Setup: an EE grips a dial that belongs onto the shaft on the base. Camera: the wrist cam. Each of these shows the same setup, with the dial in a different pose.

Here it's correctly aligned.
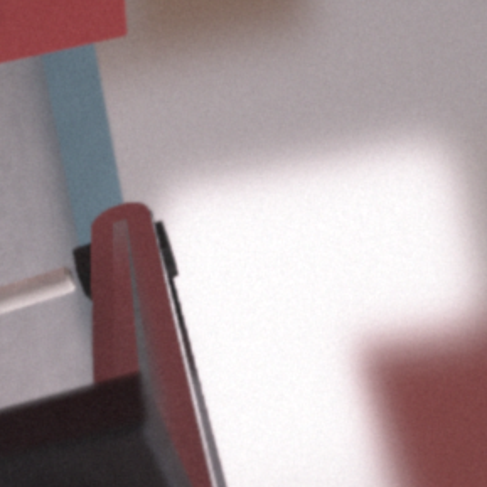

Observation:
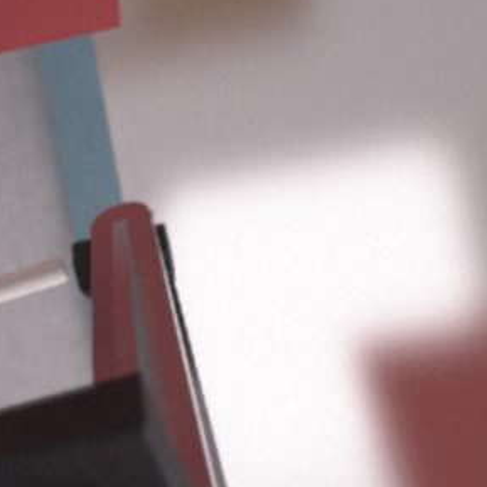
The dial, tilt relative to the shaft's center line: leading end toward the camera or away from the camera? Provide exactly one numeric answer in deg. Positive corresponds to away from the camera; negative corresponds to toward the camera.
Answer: +1
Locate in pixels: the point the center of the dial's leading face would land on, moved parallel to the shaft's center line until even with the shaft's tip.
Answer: [67, 273]

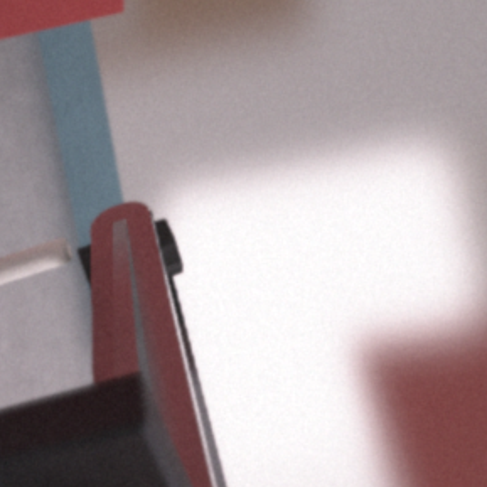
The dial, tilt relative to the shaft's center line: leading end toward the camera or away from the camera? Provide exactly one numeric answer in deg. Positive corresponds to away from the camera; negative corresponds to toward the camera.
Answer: -10
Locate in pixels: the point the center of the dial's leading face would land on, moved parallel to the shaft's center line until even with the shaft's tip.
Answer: [75, 278]

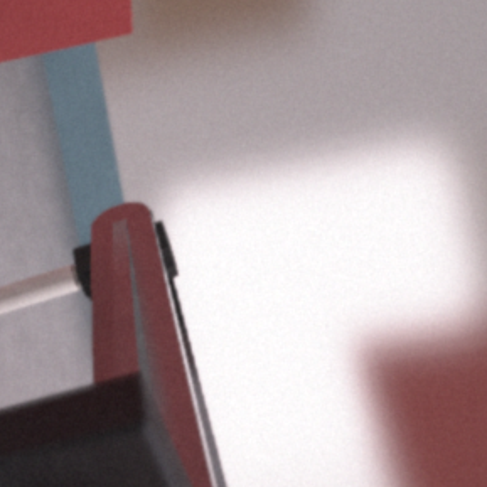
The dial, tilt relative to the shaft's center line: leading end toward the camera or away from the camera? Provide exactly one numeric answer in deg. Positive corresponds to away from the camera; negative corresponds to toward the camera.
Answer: 0
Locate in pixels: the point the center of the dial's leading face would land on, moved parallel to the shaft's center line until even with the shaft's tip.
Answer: [78, 275]

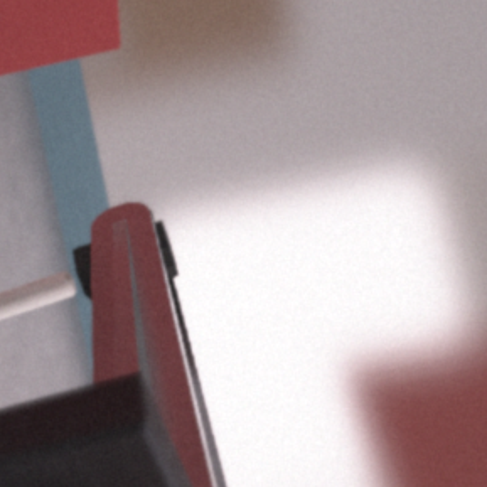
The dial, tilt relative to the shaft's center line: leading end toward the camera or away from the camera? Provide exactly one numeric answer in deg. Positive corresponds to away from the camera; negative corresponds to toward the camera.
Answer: +2
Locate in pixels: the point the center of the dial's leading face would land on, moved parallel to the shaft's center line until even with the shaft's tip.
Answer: [70, 278]
